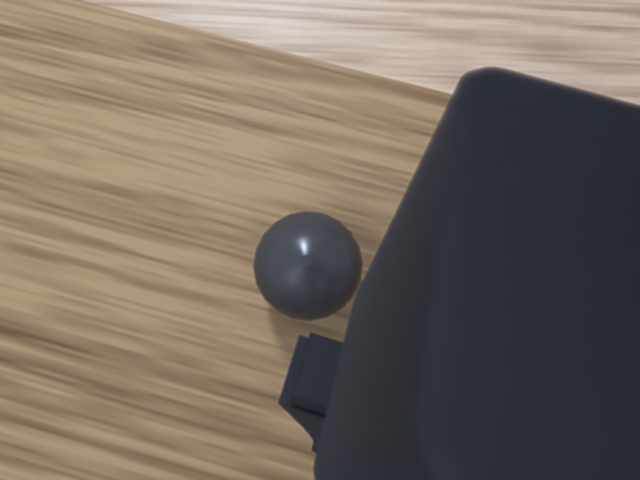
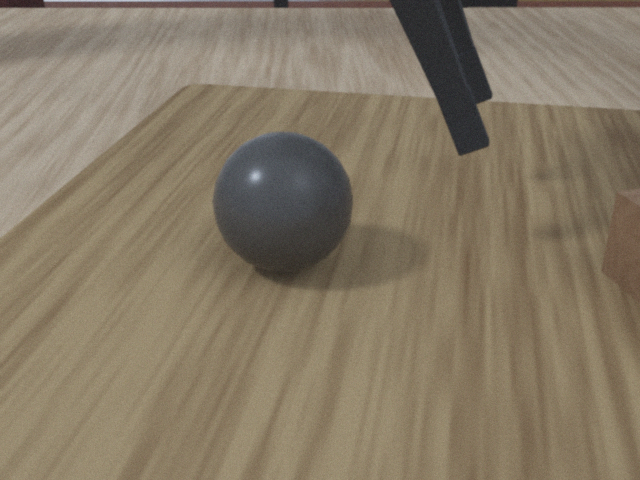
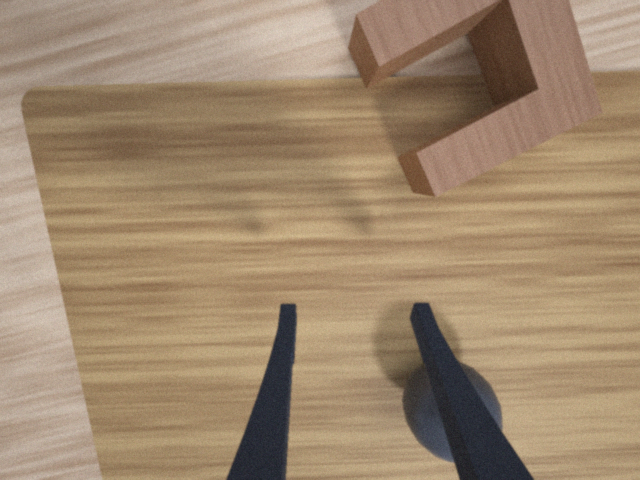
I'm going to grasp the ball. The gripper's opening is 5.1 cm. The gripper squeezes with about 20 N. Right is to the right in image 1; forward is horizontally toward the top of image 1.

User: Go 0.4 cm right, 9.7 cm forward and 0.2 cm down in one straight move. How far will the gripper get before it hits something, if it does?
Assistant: About 4.5 cm
